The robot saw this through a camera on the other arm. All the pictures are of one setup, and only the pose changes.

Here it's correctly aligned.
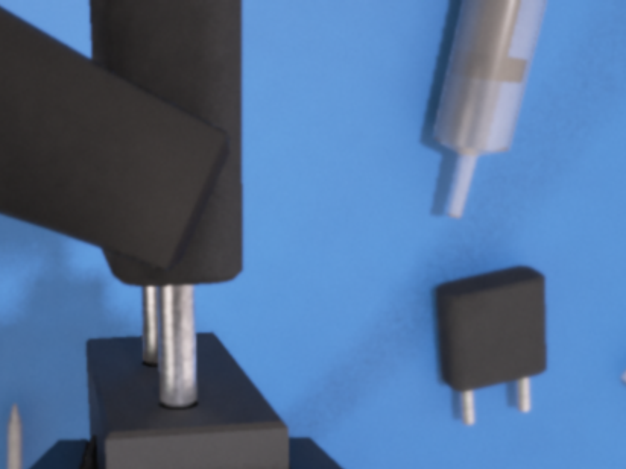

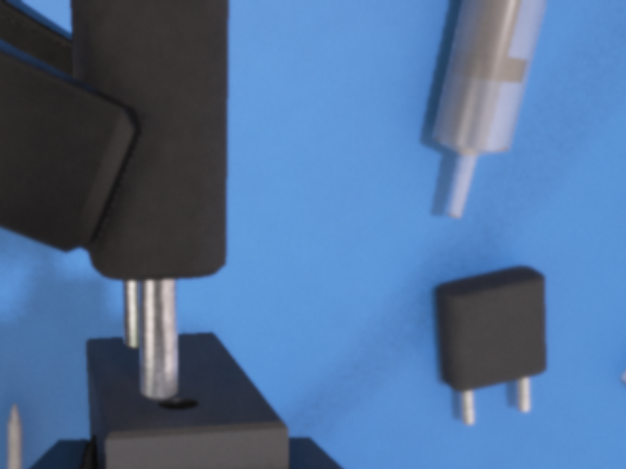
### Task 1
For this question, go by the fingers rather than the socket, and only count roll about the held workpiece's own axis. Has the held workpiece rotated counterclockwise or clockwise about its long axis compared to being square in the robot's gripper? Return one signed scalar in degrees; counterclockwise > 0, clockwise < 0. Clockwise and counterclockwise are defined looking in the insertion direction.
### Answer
22.3

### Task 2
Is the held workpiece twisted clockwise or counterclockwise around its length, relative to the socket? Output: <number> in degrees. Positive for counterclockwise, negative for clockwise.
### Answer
0.9
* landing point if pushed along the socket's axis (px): (149, 386)
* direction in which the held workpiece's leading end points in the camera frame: [0.01, 0.95, 0.33]

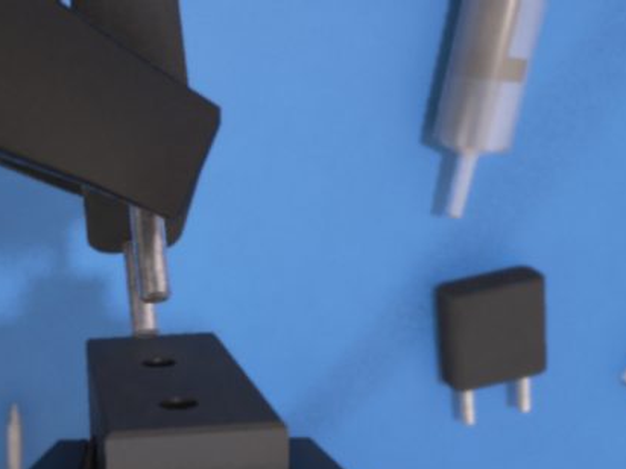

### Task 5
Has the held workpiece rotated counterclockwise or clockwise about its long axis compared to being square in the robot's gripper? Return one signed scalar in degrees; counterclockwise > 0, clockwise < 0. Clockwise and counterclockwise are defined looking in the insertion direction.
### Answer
-15.9

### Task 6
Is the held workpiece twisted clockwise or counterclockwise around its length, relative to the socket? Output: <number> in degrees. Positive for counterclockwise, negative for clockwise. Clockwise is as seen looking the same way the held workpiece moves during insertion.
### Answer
-0.5
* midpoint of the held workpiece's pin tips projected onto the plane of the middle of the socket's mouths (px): (151, 355)
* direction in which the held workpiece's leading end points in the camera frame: [0.10, 0.97, -0.21]

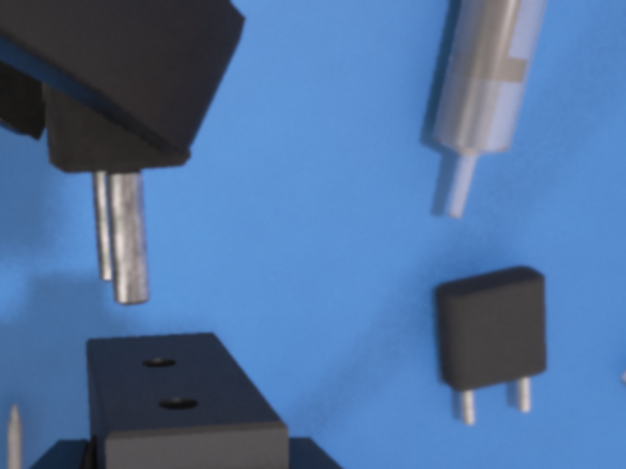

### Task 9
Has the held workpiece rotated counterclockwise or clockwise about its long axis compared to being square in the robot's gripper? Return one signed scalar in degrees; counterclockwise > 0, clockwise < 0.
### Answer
-22.5

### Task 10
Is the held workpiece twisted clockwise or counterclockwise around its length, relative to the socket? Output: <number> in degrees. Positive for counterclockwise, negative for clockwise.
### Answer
1.7
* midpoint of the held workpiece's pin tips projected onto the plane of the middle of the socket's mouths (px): (126, 383)
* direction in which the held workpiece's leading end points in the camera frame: [0.06, 0.97, 0.23]

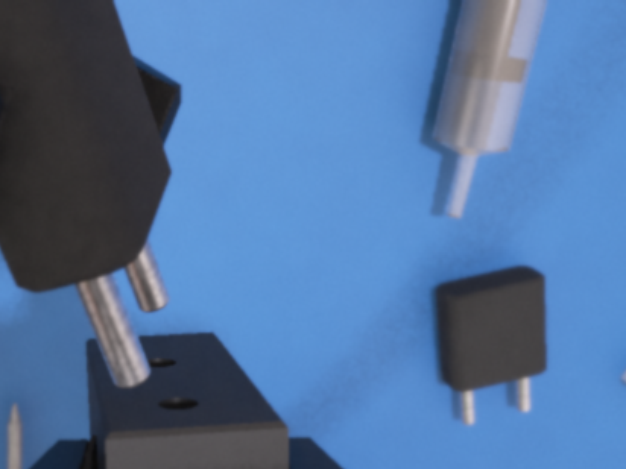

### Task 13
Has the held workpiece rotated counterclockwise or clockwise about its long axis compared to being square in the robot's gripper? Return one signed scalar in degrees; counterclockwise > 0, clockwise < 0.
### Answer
12.5

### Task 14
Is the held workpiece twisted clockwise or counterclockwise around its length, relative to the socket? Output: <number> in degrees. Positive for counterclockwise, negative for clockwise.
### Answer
-16.9
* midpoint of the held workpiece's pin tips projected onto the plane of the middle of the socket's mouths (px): (147, 391)
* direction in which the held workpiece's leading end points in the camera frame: [0.32, 0.84, 0.43]

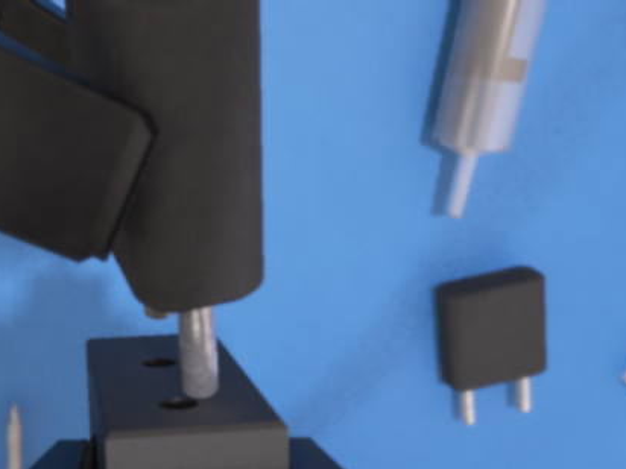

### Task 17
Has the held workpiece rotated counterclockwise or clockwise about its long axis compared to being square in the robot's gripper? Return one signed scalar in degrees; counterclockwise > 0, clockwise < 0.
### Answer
29.9

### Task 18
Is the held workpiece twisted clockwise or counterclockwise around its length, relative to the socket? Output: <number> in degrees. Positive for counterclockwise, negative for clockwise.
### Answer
7.4
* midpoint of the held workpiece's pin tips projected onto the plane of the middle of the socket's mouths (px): (179, 376)
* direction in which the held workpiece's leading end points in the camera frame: [0.07, 0.82, 0.57]

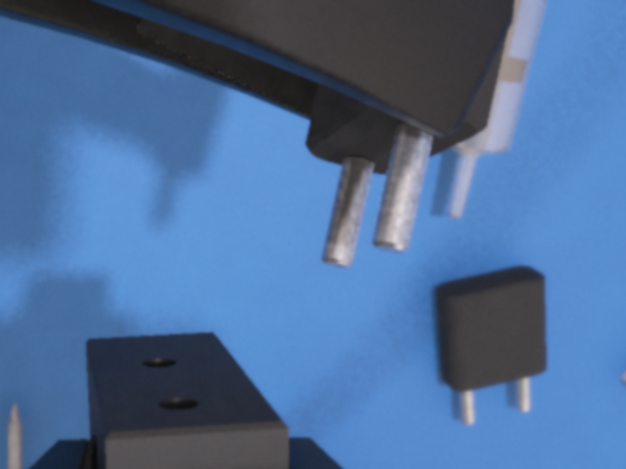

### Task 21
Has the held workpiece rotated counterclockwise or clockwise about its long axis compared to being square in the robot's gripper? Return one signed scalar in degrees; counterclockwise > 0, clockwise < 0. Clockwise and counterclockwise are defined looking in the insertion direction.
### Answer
-2.1

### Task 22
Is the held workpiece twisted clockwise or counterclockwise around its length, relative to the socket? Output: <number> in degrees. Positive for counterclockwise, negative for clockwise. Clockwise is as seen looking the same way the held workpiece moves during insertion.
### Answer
0.0
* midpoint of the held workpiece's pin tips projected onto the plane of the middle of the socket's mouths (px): (357, 369)
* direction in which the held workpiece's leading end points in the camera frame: [-0.22, 0.97, -0.03]

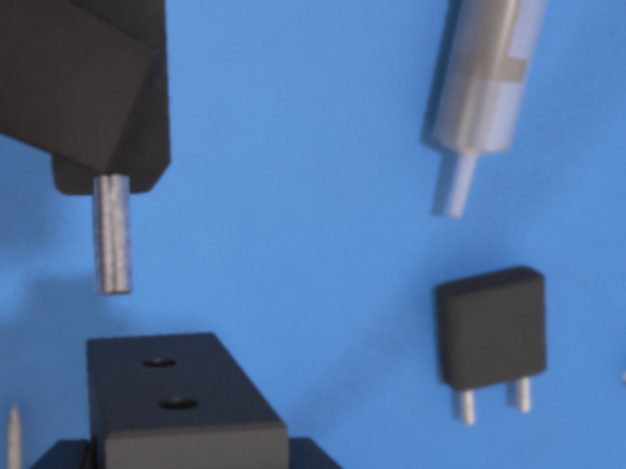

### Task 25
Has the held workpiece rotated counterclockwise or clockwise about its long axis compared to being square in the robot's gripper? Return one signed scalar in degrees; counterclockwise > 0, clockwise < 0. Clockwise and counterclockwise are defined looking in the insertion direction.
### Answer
-3.2

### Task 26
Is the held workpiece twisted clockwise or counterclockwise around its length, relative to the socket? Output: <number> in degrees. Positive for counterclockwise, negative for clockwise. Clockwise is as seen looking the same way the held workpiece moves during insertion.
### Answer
-1.5
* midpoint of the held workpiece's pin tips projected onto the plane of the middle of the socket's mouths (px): (115, 362)
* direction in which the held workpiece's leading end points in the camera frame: [0.04, 1.00, 0.07]
